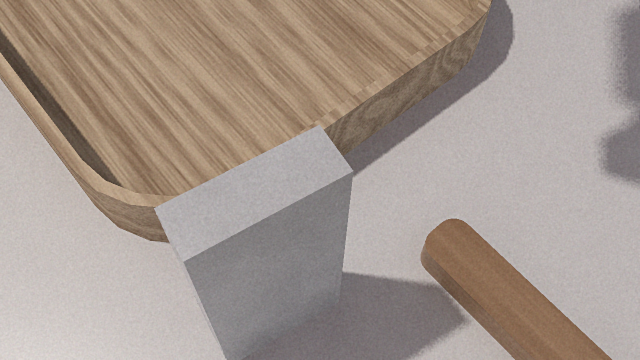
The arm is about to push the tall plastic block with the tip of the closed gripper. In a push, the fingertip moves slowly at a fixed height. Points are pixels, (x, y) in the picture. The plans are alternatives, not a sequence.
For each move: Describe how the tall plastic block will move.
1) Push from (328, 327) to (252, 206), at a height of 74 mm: It starts to tip over.
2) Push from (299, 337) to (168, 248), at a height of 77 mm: It starts to tip over.
